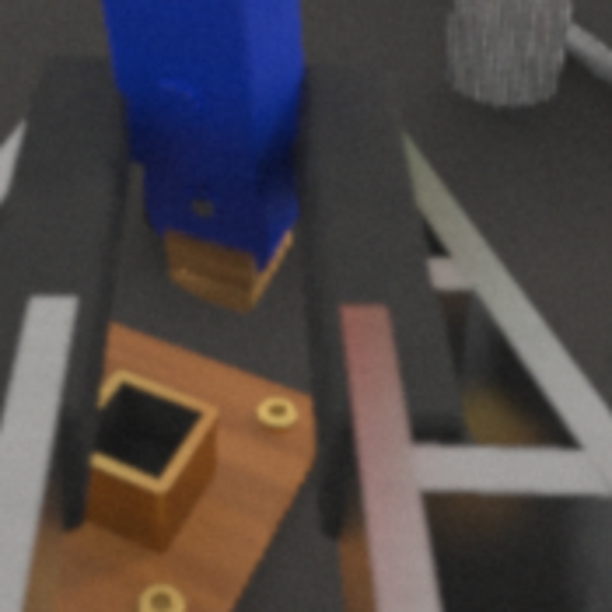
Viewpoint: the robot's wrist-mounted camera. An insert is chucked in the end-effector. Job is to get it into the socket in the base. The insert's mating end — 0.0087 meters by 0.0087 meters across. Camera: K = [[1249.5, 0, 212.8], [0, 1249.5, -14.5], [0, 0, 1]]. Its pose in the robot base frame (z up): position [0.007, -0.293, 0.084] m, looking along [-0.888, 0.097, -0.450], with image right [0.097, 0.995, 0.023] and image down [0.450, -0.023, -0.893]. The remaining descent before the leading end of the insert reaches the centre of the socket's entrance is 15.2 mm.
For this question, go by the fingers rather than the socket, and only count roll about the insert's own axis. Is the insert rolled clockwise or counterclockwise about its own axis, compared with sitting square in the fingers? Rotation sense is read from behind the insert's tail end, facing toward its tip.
clockwise

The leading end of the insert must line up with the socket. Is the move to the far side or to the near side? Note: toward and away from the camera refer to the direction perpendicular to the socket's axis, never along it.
near side

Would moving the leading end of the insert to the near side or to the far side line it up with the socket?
near side

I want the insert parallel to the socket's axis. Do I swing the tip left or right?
left

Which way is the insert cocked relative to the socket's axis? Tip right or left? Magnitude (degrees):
right, 6.4°

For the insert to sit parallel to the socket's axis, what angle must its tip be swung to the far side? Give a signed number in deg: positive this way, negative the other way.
-8.0

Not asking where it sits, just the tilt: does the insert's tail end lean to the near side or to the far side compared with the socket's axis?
near side

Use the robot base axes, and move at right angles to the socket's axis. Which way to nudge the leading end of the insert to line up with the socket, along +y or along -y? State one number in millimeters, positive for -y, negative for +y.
9.6

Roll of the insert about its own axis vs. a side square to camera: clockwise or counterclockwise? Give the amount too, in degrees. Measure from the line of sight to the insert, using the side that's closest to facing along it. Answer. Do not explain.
clockwise, 30.0°

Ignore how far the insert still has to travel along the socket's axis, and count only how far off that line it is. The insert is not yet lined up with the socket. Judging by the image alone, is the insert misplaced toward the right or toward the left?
Toward the right

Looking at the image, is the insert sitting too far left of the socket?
No

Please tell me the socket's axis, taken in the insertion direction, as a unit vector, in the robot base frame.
[0.00, 0.00, -1.00]

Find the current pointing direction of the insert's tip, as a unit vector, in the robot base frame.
[-0.13, 0.12, -0.98]

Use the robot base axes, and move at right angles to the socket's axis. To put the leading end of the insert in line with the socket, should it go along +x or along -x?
+x
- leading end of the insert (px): x=235, y=290
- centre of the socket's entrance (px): x=139, y=428
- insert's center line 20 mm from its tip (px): x=218, y=139
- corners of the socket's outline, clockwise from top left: x=122, y=379, x=205, y=412, x=159, y=481, x=72, y=444
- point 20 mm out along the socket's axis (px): x=139, y=273
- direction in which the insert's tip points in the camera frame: [0.09, 0.82, 0.57]
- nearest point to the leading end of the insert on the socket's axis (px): x=139, y=312
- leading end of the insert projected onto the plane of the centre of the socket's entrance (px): x=230, y=404
